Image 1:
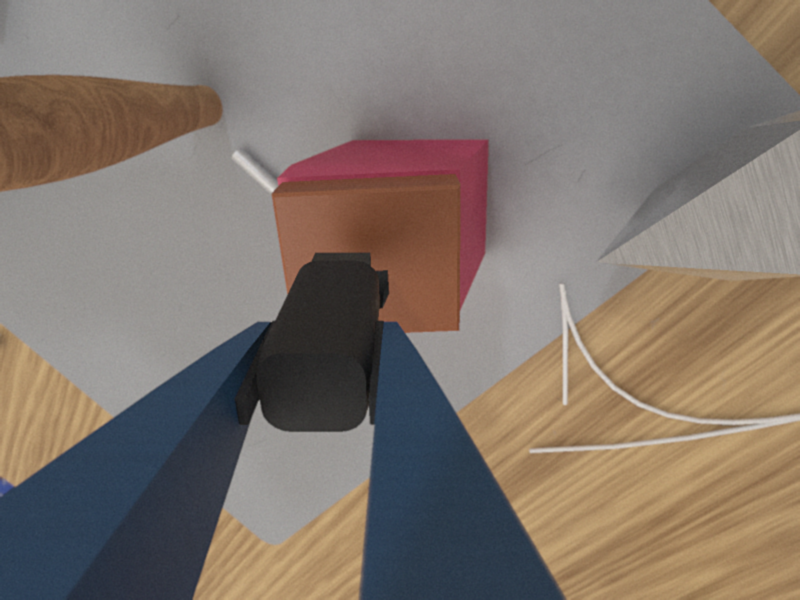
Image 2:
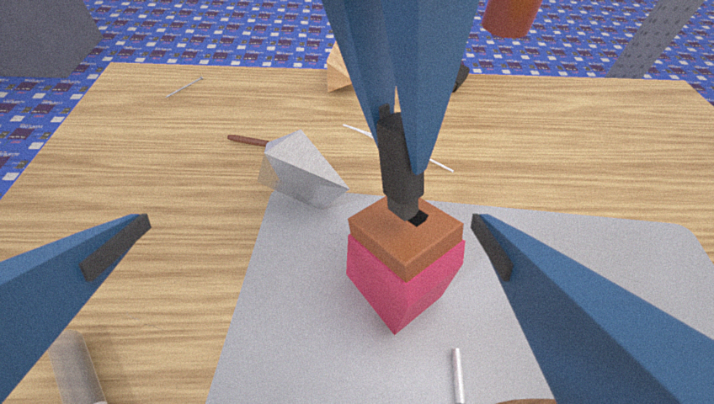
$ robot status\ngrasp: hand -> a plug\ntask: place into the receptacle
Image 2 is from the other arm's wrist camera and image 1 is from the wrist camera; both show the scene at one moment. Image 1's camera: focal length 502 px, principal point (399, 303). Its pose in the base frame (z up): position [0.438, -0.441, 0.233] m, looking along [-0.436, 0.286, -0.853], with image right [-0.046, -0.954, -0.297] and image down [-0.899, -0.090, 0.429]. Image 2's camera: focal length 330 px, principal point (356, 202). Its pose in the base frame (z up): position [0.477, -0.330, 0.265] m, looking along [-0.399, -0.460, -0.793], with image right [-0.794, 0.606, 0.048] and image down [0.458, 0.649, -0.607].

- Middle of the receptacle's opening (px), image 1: (363, 290)
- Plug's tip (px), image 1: (344, 273)
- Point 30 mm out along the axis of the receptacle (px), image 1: (355, 344)
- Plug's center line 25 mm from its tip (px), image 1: (331, 319)
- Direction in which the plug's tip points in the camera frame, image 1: [0.00, -0.44, 0.90]
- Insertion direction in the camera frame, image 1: [0.00, -0.44, 0.90]
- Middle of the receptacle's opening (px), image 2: (415, 216)
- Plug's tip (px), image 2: (404, 210)
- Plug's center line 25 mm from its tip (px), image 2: (402, 171)
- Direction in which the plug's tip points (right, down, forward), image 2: [0.13, 0.77, 0.62]
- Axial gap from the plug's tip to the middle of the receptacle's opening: 12.6 mm
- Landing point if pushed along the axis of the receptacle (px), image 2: (405, 228)
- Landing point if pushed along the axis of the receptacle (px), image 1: (348, 255)
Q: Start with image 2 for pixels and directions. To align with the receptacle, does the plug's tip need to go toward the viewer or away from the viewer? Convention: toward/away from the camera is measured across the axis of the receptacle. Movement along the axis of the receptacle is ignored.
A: Away
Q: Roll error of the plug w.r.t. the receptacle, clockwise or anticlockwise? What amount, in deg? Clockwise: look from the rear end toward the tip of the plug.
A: 3 degrees clockwise
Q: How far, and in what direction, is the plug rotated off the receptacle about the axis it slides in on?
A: 3 degrees clockwise
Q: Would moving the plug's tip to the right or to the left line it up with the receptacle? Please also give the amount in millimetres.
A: 5.6 mm right
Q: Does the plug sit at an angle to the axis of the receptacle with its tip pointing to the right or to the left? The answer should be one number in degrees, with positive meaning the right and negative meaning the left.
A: 0
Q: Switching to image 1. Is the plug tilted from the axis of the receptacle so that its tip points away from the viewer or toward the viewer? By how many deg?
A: 0 degrees
